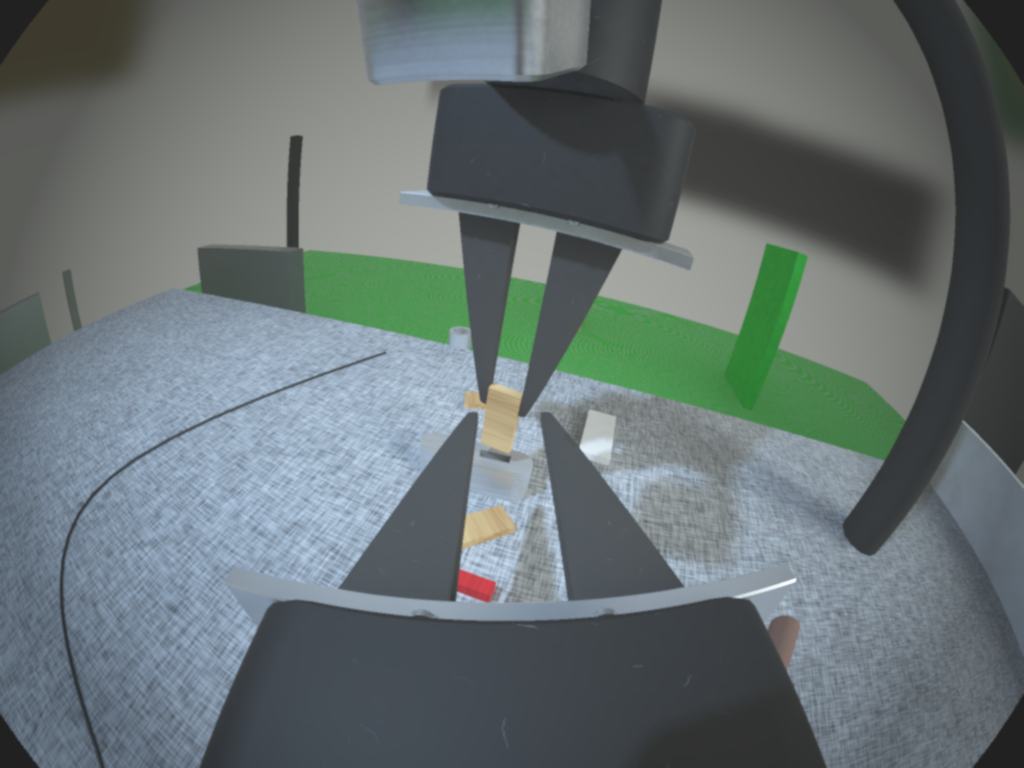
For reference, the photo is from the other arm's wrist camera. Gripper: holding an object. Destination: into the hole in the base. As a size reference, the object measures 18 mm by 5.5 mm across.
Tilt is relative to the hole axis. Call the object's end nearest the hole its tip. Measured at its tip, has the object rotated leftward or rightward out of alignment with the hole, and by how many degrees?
Leftward, 2°

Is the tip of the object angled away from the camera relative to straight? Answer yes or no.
yes

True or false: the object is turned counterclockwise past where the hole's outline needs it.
False

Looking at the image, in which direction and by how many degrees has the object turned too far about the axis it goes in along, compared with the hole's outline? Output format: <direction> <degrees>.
clockwise 9

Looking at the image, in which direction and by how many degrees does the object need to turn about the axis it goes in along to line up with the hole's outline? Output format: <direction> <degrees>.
counterclockwise 9
